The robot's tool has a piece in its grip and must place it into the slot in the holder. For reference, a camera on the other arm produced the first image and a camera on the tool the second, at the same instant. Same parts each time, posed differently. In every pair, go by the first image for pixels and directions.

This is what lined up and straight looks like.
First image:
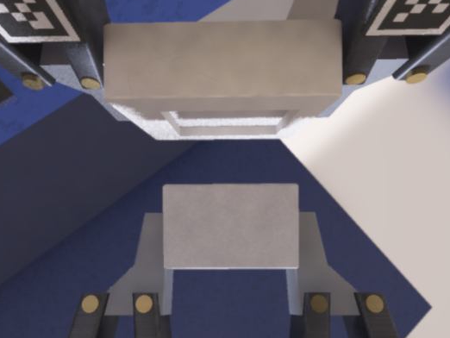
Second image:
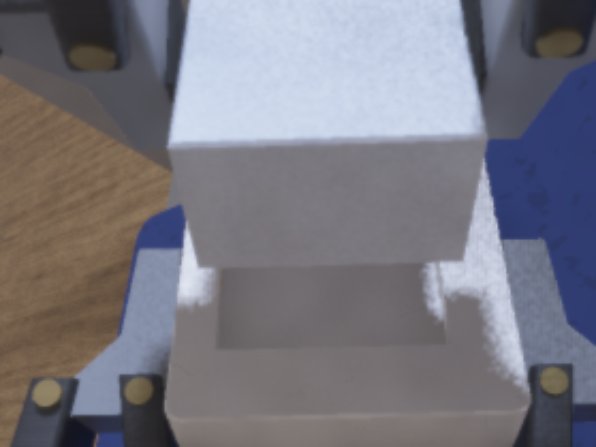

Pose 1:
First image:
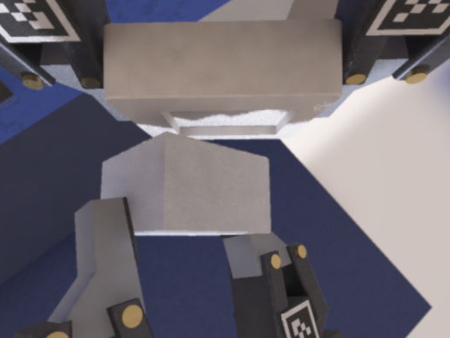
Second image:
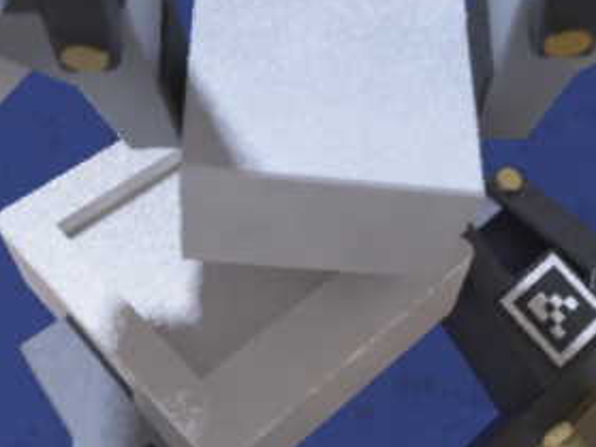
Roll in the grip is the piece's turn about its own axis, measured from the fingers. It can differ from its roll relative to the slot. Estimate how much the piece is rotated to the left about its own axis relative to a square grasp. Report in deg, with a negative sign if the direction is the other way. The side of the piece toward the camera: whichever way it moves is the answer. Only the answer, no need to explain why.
-1
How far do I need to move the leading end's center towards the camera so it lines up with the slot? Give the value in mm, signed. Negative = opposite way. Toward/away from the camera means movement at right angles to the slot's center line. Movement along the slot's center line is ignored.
-5.7
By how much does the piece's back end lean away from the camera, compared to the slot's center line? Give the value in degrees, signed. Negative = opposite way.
-9
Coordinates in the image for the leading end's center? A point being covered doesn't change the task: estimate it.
[184, 159]
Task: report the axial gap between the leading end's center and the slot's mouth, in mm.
11.5 mm

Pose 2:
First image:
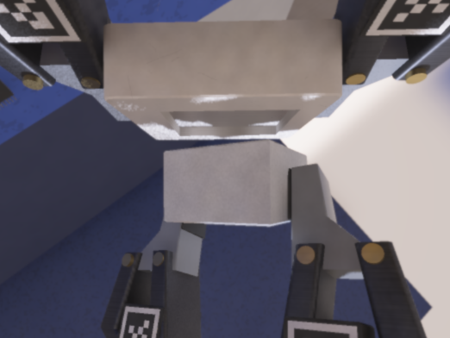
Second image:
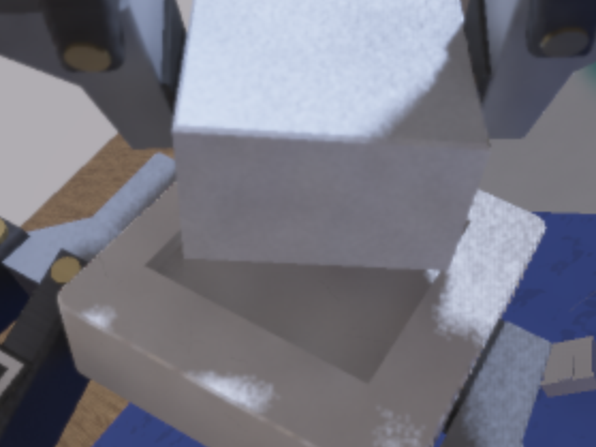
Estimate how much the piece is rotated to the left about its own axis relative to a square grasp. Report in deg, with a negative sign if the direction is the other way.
0
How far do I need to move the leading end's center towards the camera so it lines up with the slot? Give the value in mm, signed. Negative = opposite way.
4.9
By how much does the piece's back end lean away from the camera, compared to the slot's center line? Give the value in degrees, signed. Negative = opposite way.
-2
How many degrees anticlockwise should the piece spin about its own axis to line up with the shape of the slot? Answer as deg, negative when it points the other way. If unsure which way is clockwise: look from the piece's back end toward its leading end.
-30
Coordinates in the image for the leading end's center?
[239, 153]
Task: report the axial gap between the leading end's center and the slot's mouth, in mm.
8.4 mm

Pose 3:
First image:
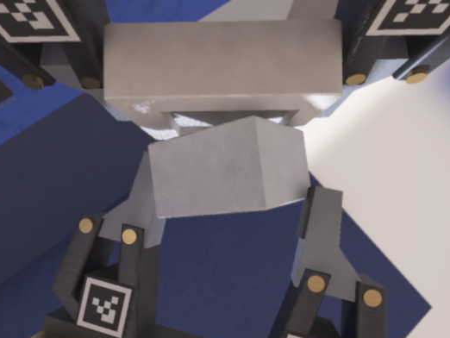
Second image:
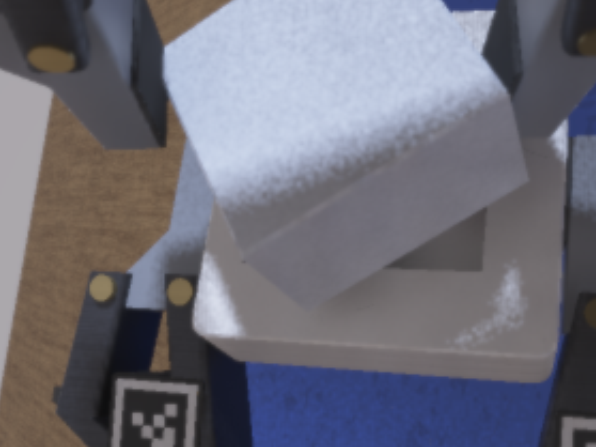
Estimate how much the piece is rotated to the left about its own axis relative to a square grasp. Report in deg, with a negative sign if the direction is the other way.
24
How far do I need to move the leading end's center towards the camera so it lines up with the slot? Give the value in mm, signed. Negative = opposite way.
-2.2
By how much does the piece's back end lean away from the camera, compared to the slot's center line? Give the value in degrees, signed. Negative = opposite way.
0
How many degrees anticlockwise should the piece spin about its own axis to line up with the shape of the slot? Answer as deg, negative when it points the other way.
-33
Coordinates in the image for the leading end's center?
[229, 136]
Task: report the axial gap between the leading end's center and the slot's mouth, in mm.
4.0 mm

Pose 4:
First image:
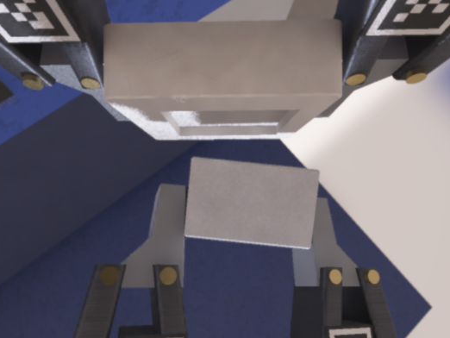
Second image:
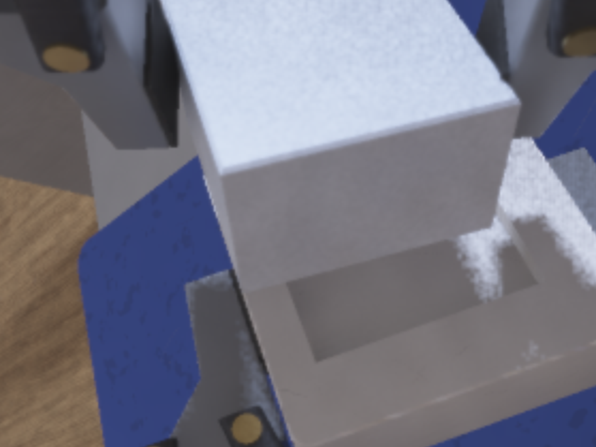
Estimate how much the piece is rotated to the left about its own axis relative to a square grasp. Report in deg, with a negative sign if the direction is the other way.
17
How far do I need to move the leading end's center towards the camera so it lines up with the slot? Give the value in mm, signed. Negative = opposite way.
4.6
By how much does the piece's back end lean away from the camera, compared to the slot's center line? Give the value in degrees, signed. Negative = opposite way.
2
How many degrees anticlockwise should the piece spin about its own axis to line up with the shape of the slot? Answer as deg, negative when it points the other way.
1
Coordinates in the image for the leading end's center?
[249, 165]
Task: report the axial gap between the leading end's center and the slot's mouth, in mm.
12.7 mm
